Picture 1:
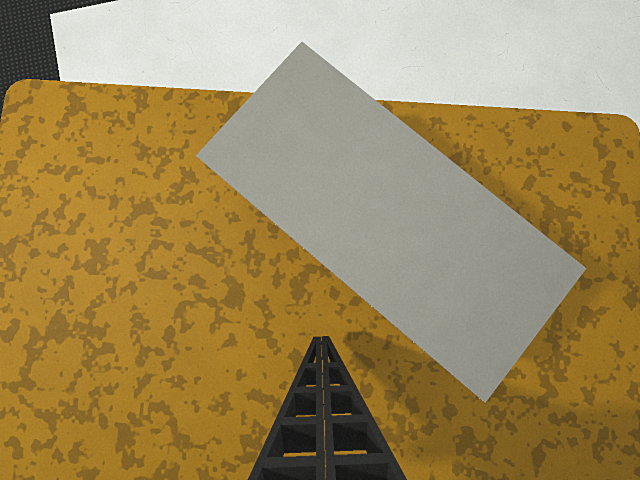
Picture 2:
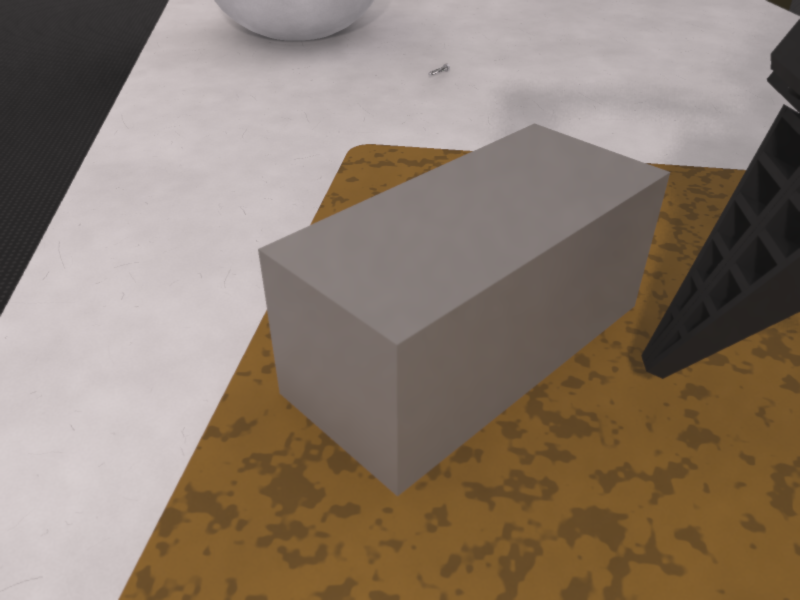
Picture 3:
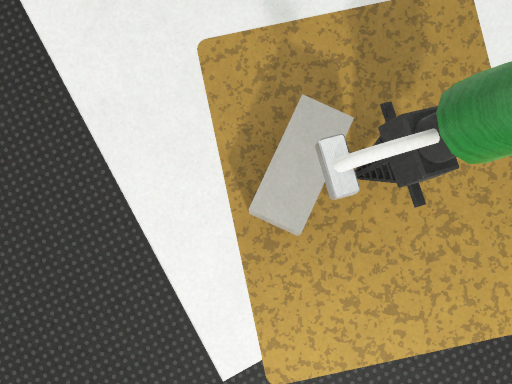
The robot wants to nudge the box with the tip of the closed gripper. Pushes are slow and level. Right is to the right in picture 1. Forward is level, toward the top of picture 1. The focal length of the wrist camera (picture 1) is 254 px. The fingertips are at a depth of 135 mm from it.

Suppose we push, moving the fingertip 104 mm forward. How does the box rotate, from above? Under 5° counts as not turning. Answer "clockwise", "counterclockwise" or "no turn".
clockwise

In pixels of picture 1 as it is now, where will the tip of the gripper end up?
(321, 151)

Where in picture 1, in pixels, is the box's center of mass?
(370, 223)

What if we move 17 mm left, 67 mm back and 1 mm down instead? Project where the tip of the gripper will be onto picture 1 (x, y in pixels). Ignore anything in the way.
(287, 476)

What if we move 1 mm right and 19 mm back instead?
(323, 378)

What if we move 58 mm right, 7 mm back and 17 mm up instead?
(447, 368)
